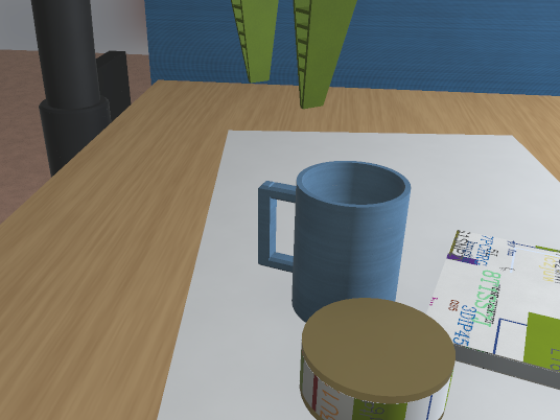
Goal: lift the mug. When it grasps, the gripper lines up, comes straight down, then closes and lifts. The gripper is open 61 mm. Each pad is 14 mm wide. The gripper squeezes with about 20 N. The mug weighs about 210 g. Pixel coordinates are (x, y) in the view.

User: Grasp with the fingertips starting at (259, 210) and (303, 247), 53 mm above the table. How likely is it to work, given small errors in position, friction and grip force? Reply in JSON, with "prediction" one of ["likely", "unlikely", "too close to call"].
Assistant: {"prediction": "unlikely"}
